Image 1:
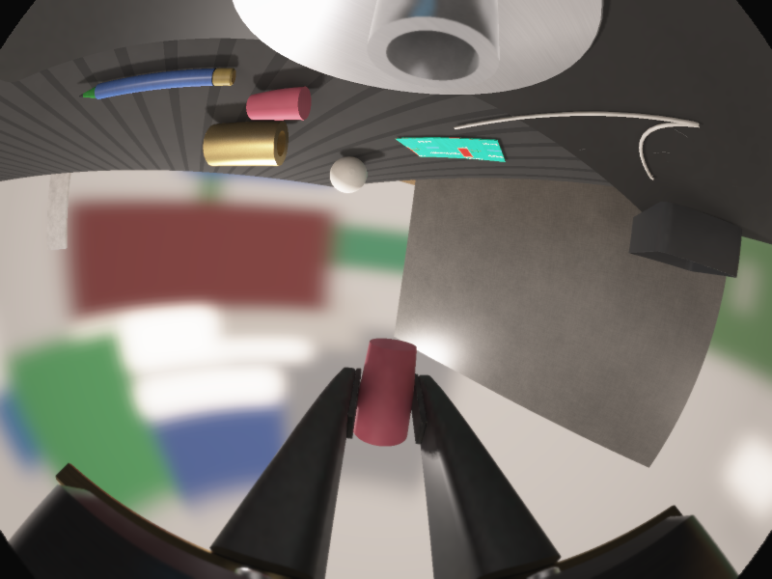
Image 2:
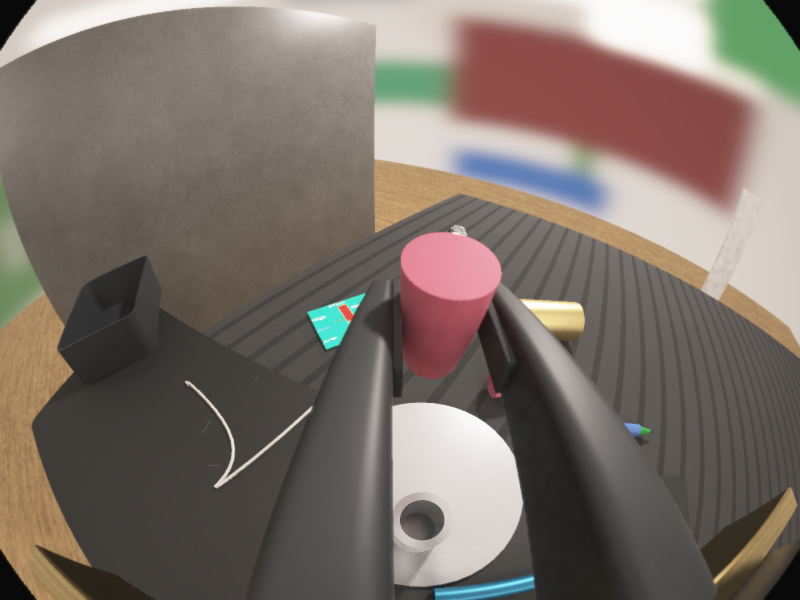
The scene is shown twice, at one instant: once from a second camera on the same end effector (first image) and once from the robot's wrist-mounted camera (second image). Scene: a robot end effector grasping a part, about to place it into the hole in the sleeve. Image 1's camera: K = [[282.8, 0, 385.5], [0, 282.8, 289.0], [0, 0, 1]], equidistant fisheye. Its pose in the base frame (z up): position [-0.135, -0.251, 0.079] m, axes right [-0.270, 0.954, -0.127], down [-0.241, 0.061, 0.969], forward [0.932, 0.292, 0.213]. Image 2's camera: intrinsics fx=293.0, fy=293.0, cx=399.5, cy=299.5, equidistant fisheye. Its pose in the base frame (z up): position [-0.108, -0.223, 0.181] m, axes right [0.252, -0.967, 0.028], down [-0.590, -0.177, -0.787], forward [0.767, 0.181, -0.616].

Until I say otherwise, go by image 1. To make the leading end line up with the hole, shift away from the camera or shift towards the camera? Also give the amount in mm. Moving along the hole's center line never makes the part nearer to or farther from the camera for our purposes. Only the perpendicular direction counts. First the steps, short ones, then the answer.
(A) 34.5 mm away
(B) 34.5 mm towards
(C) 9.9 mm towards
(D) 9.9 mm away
Leading end at (393, 344), hole at (432, 58)
Gap along the axis ≈ 77.5 mm
Pushed straight in, it lands at (424, 115)
Its miss has a component of 56.2 px away from the camera
Scale that way ≈ 1.63 px/mm
Offset = 56.2 / 1.63 = 34.5 mm
So: B
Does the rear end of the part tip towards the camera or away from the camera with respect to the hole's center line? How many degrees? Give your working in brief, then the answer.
If it were straight, the part would be seen about 113° from end-on
It's seen about 103° from end-on
Its rear end leans 113 - 103 = 10° towards the camera, so its leading end points away from the camera
So: Towards, 10°
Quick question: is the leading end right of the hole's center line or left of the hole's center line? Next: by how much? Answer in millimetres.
Left, 0.5 mm
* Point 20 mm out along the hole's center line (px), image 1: (423, 137)
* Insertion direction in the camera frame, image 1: [0.13, -0.97, -0.21]
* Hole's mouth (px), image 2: (422, 519)
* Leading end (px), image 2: (431, 353)
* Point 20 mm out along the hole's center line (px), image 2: (427, 512)
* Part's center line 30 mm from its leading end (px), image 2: (448, 279)
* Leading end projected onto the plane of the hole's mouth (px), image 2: (413, 454)
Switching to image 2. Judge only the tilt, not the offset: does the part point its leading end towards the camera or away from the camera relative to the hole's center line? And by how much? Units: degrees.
Away, 10°
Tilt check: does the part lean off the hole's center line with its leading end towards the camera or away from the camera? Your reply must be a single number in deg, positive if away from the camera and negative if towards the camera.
+10
